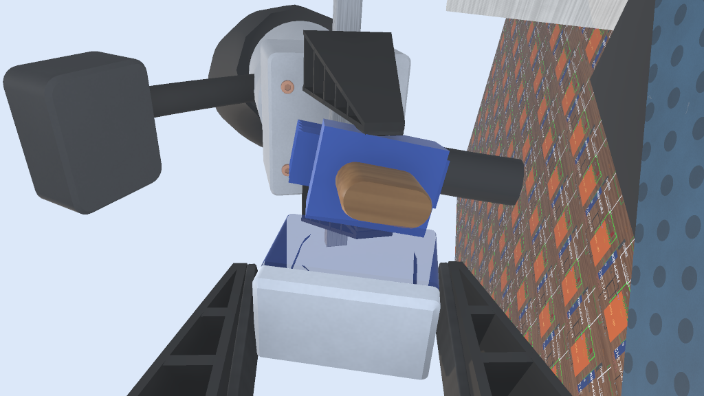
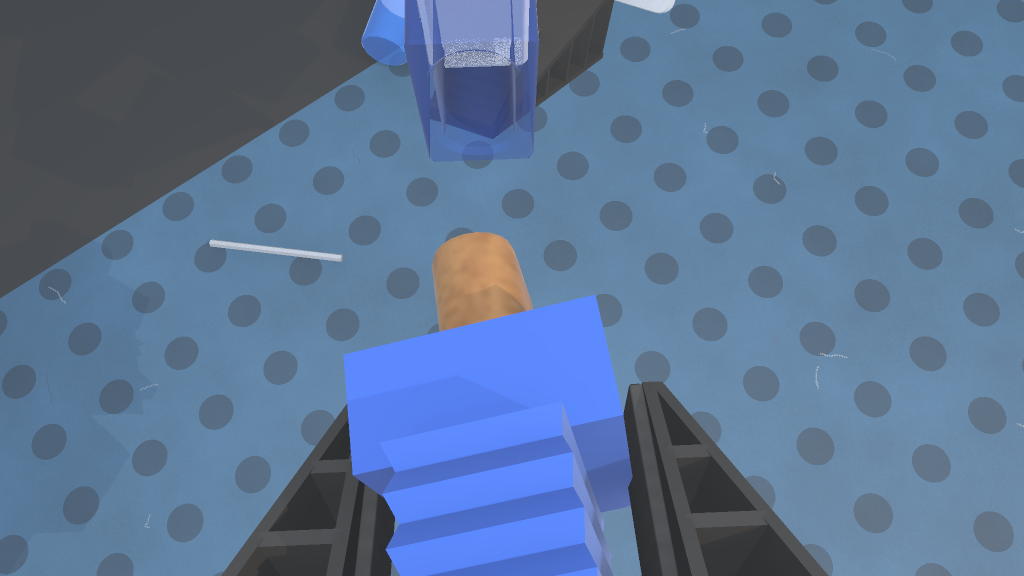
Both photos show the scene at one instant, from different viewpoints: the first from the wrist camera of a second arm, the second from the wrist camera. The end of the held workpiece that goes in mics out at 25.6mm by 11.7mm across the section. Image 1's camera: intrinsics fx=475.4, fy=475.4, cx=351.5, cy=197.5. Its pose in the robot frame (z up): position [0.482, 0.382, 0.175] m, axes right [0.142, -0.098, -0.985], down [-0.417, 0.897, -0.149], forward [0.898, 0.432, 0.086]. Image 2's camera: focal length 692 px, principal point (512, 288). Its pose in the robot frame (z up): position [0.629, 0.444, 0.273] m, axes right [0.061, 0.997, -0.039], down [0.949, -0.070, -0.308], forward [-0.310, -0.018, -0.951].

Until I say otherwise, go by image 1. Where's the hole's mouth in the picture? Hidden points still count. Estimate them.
(358, 256)
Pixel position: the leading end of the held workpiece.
(387, 205)
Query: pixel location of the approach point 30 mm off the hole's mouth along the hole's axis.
(371, 196)
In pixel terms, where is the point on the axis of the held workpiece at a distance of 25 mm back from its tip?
(373, 177)
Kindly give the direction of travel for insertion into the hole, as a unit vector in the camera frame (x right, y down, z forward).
[-0.13, 0.44, -0.89]
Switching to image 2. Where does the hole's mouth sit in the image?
(477, 109)
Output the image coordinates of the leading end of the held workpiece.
(484, 280)
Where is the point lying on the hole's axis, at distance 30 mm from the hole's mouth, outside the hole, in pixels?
(482, 295)
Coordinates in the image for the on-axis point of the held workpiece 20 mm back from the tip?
(504, 406)
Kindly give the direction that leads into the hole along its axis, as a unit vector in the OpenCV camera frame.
[-0.04, -0.95, 0.32]
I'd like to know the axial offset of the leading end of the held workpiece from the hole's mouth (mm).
26.1
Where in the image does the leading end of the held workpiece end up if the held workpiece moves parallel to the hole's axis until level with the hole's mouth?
(479, 126)
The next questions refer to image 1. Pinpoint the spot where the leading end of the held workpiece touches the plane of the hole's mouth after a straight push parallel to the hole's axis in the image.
(380, 259)
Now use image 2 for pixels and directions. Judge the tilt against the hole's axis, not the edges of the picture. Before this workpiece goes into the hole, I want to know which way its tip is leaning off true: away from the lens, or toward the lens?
Away from the lens
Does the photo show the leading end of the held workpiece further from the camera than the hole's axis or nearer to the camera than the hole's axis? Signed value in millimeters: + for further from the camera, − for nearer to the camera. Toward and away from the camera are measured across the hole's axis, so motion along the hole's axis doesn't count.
4.9
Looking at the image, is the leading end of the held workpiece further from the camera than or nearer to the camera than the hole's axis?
Further
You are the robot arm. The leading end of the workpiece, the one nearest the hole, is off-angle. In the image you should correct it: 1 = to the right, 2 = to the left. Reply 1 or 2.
1
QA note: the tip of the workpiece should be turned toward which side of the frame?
Right
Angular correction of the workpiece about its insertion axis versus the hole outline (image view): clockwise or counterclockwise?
clockwise
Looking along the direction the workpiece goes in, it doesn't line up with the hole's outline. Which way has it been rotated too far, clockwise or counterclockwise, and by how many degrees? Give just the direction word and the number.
counterclockwise 9.4
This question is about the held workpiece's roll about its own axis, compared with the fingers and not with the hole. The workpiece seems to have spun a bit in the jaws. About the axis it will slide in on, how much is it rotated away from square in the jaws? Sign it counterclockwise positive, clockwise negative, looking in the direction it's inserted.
10.3°
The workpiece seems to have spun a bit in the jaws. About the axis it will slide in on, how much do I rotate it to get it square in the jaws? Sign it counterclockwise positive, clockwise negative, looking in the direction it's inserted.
-10.3°
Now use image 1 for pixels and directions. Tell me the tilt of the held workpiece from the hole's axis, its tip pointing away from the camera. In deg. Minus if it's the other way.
-8.1
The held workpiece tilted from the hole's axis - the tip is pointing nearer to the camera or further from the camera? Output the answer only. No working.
Nearer
